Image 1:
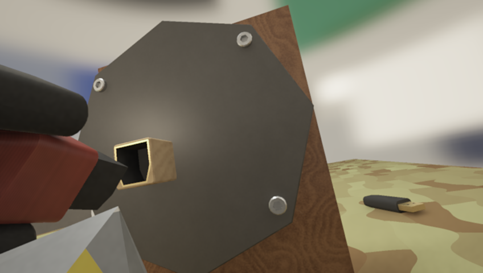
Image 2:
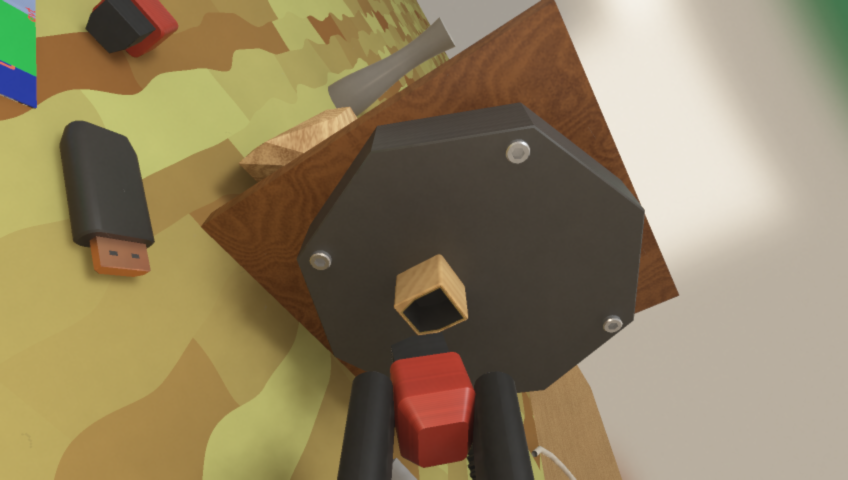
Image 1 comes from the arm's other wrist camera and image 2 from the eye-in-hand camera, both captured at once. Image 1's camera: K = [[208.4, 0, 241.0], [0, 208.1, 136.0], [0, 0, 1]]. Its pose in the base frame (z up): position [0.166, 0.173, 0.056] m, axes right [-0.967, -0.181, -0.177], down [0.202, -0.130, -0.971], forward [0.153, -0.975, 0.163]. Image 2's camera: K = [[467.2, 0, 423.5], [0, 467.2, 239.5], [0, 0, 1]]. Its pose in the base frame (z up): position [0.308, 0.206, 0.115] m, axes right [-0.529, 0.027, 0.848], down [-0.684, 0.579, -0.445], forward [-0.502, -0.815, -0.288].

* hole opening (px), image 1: (132,163)
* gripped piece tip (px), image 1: (101,180)
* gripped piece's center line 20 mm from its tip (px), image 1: (22,166)
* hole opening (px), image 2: (431,313)
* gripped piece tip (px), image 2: (416,354)
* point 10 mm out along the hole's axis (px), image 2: (431,336)
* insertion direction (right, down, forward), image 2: [0.00, -0.54, 0.84]
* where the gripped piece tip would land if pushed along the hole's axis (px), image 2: (417,320)
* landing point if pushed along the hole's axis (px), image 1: (134,177)

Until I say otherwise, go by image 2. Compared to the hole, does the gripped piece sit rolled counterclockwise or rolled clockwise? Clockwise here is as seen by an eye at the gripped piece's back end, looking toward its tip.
clockwise

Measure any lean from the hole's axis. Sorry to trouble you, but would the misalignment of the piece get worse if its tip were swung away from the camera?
Yes

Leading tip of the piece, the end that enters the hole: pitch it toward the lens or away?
Toward the lens

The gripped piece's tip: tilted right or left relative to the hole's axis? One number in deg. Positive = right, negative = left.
-12

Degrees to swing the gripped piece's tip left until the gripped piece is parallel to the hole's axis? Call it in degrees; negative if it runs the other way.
-12
